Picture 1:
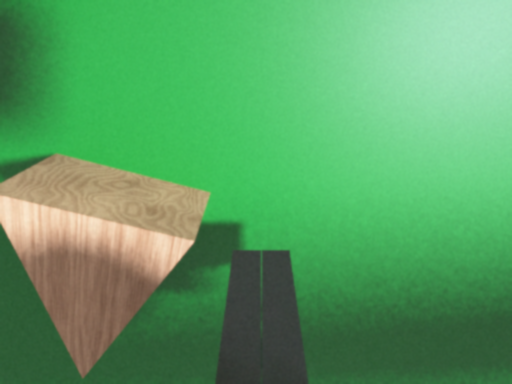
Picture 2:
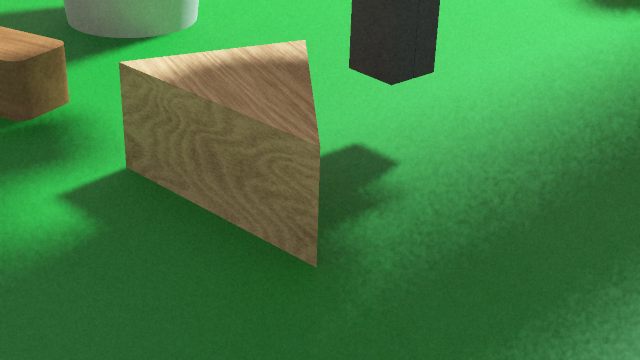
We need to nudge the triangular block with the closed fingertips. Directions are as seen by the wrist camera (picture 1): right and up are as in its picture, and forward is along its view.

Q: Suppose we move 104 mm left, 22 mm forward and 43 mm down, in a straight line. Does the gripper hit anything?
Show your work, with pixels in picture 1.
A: Path of the gripper's tip: (261, 271) to (31, 354)
Height above the table: 27 mm to 27 mm
After 34 mm, a finger hits the triangular block at (147, 298).
Answer: Yes.

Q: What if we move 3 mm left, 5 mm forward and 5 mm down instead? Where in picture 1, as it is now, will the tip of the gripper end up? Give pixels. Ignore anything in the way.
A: (253, 281)

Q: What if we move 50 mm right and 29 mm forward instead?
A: (363, 256)
